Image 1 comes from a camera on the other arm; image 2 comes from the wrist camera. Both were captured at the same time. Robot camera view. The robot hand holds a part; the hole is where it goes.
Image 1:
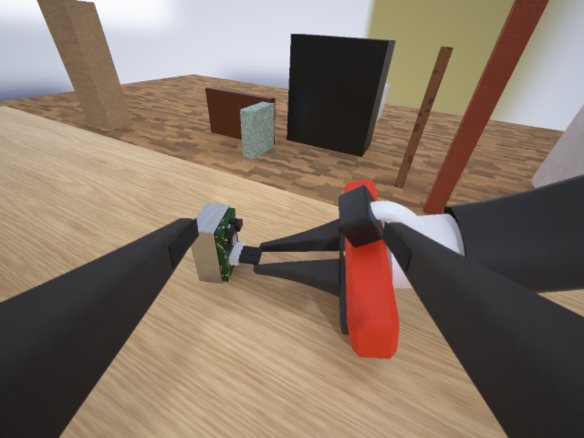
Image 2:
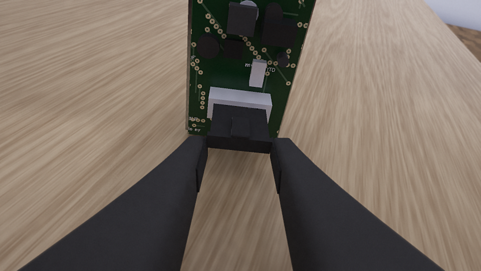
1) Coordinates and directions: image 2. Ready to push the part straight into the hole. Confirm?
Yes. It's lined up and straight, so push it straight in.
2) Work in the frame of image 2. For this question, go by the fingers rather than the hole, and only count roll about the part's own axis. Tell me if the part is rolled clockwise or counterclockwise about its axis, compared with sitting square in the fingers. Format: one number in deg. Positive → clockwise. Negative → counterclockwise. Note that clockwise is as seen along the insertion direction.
+7
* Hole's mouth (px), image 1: x=241, y=253
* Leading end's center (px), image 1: x=241, y=253
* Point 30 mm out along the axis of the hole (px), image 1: x=271, y=257
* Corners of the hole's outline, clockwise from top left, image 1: x=243, y=245, x=244, y=248, x=238, y=262, x=238, y=259
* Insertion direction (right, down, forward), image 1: [-0.99, -0.11, 0.06]
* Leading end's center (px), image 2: x=239, y=112
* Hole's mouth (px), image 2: x=239, y=111
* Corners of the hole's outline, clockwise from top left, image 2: x=213, y=103, x=266, y=109, x=263, y=120, x=212, y=114
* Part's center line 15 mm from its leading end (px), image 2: x=239, y=137
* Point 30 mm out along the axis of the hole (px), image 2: x=238, y=170
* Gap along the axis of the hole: 0 mm
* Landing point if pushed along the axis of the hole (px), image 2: x=239, y=111
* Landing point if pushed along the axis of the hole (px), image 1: x=241, y=253
